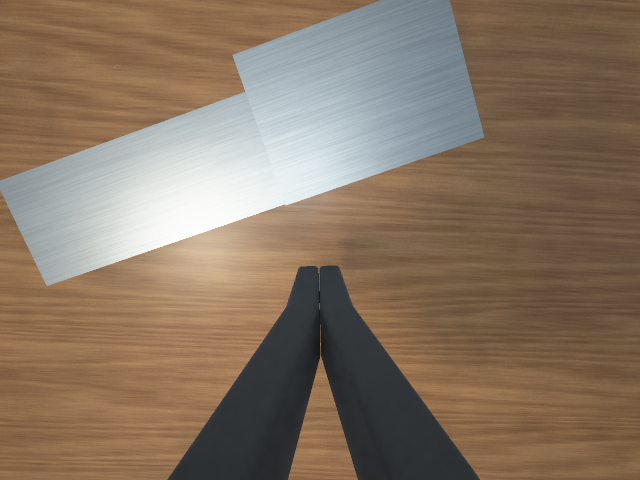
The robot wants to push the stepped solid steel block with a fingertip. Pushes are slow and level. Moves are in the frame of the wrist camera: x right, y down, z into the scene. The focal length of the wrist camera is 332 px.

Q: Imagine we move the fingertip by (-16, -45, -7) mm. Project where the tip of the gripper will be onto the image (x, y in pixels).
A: (268, 149)

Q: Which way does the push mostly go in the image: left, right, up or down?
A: up

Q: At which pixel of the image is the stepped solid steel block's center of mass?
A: (275, 144)

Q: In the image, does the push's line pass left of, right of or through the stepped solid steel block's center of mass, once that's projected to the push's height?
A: Through it

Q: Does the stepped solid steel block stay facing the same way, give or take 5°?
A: Yes.
